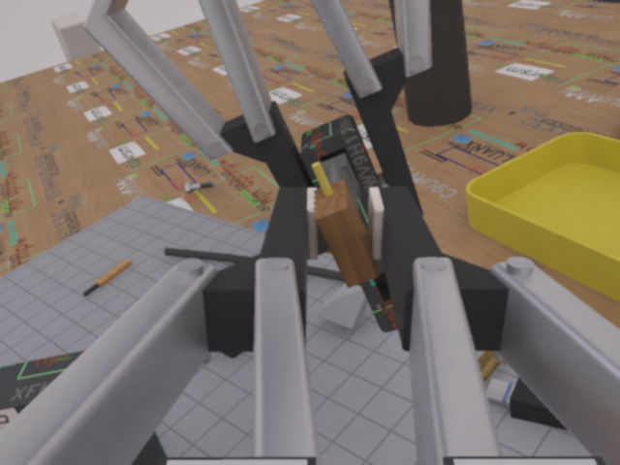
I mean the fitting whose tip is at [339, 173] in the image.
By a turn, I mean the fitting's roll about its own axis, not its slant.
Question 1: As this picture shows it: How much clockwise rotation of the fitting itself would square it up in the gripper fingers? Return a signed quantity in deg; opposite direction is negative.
23

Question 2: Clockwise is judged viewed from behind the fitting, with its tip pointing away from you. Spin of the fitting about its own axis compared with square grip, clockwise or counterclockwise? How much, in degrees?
23° counterclockwise

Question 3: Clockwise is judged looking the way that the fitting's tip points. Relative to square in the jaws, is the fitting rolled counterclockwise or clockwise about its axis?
counterclockwise
